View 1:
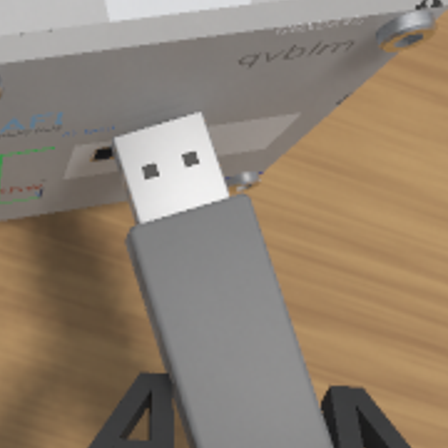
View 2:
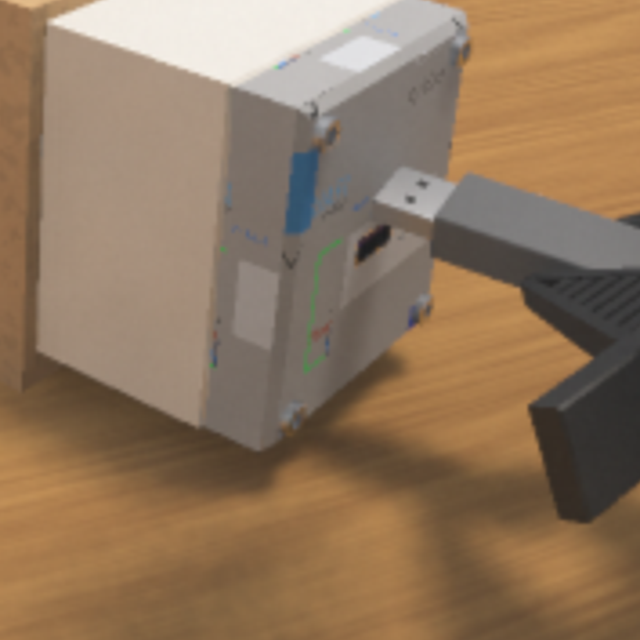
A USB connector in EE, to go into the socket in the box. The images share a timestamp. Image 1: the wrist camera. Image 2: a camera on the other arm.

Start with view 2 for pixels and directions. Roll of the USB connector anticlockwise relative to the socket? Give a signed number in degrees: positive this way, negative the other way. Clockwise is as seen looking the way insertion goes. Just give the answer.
8
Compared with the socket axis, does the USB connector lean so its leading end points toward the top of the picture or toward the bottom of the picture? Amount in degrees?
down, 1°
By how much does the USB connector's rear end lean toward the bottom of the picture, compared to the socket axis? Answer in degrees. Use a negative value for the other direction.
-1
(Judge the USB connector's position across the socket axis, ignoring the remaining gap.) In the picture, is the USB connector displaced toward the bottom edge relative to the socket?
No
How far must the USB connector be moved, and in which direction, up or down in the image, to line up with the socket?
8.7 mm down
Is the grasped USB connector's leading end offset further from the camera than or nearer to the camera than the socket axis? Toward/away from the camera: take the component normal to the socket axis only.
nearer
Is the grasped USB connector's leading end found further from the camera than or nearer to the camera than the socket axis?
nearer
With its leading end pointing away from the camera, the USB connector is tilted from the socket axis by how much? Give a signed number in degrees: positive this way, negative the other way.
-7
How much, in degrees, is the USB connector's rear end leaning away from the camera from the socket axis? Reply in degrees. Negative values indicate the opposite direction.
7
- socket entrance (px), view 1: [137, 148]
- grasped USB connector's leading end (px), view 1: [155, 128]
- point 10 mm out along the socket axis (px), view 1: [152, 215]
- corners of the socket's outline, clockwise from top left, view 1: [97, 148], [184, 135], [175, 148], [91, 161]
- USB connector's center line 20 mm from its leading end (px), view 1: [202, 274]
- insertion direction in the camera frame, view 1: [-0.19, -0.97, 0.17]
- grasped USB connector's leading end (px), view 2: [385, 192]
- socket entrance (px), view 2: [374, 240]
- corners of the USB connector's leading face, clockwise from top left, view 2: [400, 164], [397, 185], [369, 220], [372, 199]
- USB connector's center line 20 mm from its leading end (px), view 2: [490, 228]
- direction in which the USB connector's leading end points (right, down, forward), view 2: [-0.83, -0.27, 0.48]
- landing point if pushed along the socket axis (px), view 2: [381, 190]
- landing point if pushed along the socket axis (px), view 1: [153, 122]
